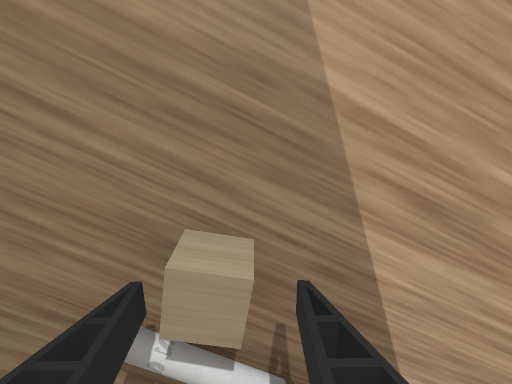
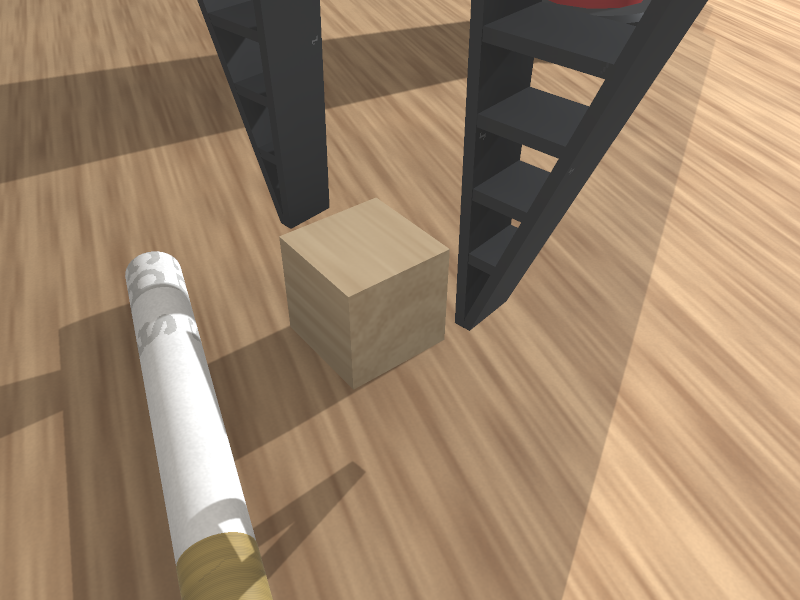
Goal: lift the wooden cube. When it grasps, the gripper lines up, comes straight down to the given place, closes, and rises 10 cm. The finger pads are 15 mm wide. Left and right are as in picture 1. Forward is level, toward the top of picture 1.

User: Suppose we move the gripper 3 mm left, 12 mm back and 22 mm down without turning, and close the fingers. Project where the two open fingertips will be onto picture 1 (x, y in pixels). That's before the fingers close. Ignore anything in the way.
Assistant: (158, 289) and (283, 287)

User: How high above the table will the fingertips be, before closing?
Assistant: 6 mm

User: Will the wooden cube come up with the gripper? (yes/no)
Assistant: yes
